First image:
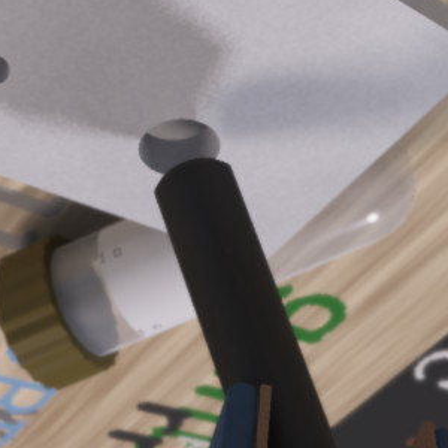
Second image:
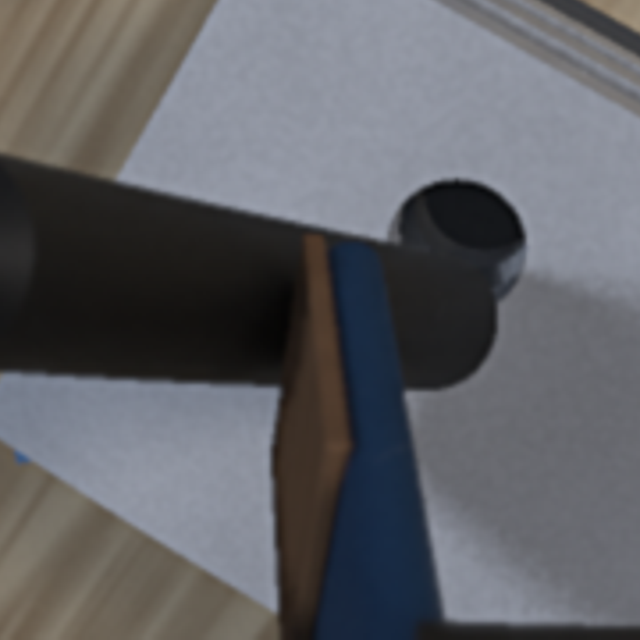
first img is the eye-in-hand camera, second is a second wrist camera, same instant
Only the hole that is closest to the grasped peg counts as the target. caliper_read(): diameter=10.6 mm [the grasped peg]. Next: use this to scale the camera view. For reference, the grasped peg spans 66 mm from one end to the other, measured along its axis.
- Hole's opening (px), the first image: (179, 148)
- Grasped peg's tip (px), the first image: (190, 173)
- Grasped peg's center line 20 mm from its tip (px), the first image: (240, 311)
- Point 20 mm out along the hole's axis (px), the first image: (192, 261)
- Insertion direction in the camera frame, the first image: [-0.18, -0.76, 0.63]
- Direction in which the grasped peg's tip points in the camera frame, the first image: [-0.36, -0.88, 0.32]
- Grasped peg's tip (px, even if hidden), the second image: (437, 322)
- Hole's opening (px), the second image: (456, 247)
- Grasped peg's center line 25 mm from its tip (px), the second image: (298, 306)
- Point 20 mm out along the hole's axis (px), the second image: (425, 309)
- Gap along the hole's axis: 8 mm
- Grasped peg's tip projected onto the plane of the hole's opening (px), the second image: (450, 295)
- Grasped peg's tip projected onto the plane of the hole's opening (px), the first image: (184, 127)
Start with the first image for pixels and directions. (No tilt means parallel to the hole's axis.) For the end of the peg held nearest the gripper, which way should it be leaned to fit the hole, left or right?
left
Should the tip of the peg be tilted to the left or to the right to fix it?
The tip should be tilted to the right.
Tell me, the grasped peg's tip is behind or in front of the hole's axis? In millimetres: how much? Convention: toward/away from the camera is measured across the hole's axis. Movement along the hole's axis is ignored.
4 mm in front
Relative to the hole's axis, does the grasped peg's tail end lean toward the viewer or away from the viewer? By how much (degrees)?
18° away
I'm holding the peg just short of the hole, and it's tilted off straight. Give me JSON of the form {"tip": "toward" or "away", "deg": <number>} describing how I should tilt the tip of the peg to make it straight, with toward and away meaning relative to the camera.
{"tip": "away", "deg": 18}
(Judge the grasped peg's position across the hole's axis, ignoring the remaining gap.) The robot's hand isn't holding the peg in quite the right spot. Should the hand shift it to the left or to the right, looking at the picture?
It should shift it to the left.
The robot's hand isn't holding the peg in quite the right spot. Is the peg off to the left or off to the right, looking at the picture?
It's off to the right.
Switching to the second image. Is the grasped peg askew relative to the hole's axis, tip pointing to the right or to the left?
Right
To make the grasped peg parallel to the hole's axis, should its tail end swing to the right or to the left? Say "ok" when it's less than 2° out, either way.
Right
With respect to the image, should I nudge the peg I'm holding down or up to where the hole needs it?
up
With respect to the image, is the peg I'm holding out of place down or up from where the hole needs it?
down
